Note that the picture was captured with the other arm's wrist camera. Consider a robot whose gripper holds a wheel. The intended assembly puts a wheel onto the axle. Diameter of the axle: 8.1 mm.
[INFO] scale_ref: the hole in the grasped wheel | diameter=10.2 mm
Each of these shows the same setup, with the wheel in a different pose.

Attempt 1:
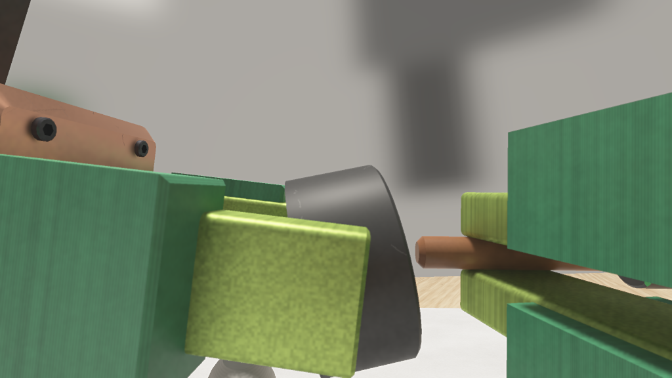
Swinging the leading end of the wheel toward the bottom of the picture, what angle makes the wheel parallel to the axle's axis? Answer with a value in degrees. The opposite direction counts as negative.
12
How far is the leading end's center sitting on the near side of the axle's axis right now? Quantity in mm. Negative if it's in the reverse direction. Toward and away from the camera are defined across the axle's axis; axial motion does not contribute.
3.9
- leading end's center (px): [389, 256]

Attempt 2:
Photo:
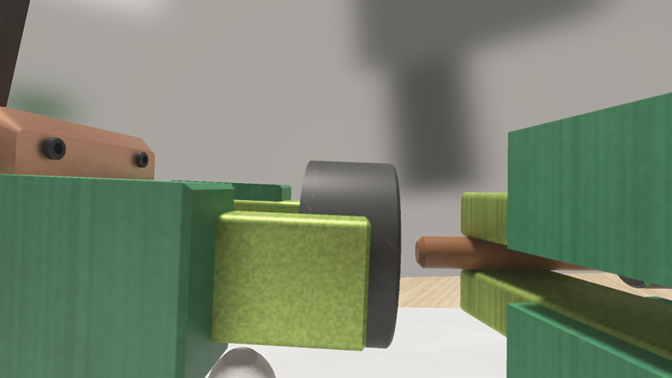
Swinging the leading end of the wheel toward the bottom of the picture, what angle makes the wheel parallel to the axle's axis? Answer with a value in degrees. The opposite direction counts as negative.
-2
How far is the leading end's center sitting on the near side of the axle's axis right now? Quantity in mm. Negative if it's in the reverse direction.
-1.4
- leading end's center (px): [389, 252]

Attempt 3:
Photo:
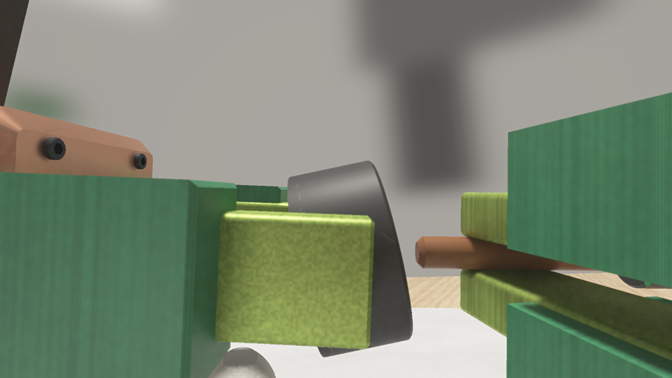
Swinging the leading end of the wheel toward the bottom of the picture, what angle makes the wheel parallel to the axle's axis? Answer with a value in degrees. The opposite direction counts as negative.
12
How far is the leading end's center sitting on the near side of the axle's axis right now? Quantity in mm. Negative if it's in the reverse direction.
-1.9
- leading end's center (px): [388, 246]

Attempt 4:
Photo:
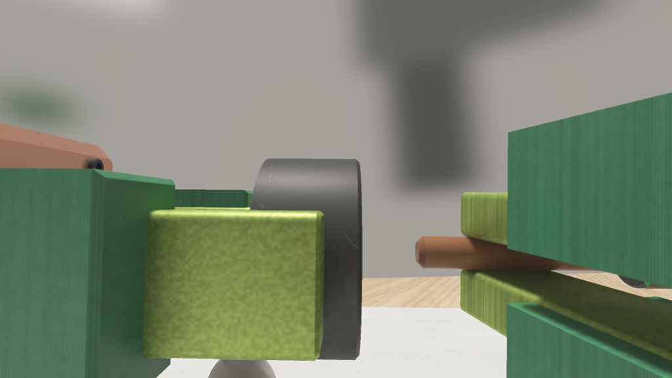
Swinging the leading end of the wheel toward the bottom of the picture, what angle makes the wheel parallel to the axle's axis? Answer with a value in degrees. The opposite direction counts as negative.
0
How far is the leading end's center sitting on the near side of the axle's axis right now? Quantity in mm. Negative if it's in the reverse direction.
5.8
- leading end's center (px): [358, 255]

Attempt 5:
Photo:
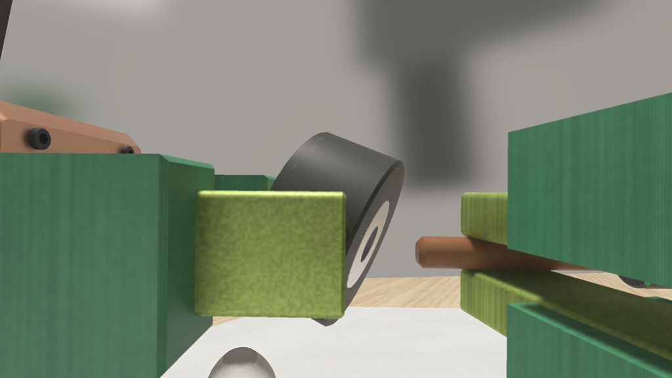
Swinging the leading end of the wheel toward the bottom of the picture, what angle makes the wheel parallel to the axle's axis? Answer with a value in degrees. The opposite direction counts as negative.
-24
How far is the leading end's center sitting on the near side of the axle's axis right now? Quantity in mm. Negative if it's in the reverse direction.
-1.0
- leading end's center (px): [369, 244]

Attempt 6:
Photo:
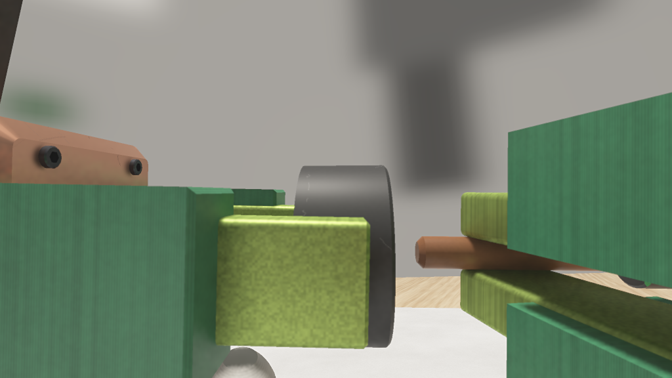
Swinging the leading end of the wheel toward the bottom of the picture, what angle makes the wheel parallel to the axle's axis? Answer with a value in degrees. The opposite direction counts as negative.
1
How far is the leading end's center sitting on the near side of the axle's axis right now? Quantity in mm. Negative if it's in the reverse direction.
-2.8
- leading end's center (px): [385, 252]

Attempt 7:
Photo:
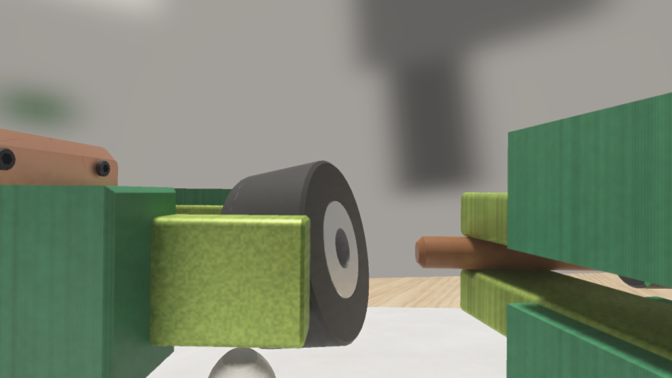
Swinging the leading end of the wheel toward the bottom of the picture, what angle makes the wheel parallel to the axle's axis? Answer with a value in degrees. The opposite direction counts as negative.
8
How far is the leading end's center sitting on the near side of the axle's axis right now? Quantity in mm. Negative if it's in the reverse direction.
0.5
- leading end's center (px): [342, 248]

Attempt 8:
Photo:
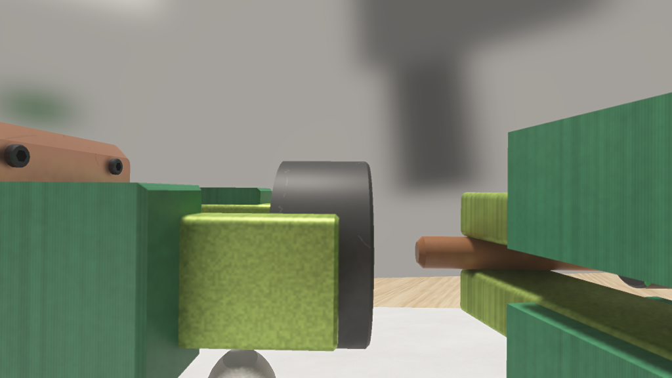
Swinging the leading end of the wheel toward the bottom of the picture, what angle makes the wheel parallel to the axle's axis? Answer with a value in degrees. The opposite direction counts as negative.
0
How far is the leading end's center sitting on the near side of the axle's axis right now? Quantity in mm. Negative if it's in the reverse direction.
0.0
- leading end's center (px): [367, 251]
